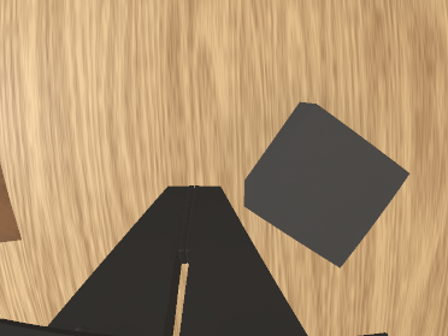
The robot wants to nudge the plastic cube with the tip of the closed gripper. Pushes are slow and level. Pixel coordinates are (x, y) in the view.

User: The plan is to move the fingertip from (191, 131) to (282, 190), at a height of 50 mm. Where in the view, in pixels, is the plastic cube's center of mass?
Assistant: (319, 177)

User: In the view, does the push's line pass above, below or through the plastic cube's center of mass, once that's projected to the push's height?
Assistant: Below it

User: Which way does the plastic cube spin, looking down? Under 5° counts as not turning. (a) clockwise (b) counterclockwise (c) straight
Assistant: b
